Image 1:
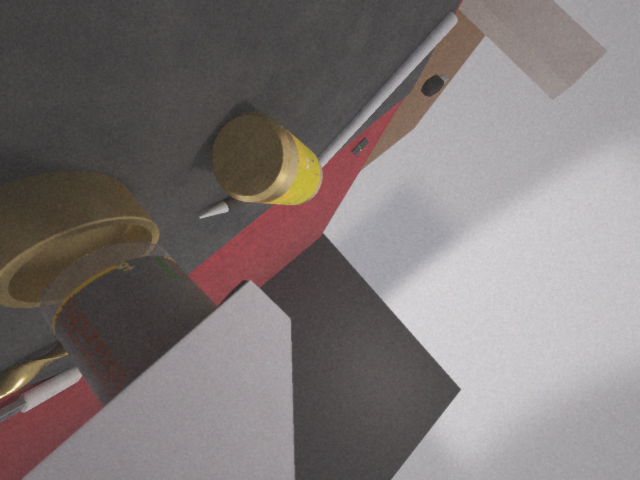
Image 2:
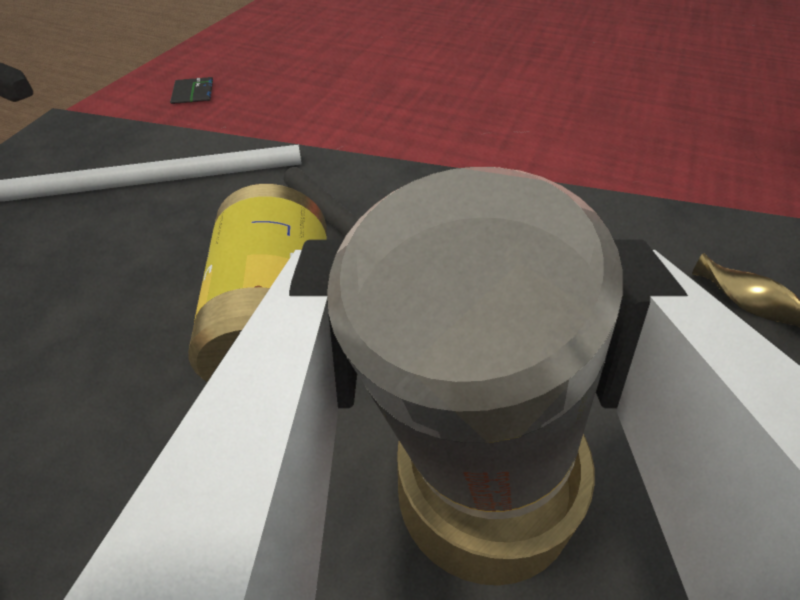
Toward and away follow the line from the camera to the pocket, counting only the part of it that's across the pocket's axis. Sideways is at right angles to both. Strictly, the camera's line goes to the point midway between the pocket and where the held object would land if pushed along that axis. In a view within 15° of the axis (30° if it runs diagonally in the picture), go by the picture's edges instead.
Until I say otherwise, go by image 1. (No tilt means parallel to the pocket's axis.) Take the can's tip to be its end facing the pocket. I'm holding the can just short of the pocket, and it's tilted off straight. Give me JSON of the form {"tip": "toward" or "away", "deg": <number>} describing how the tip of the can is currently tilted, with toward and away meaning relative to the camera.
{"tip": "away", "deg": 15}
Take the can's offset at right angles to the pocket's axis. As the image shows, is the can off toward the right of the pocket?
Yes
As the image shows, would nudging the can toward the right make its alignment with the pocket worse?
Yes
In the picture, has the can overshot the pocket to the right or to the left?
It has overshot to the right.
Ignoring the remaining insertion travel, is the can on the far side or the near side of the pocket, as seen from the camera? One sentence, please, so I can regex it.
It is on the near side.
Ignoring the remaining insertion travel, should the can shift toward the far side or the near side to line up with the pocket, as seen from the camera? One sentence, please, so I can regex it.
It should shift toward the far side.
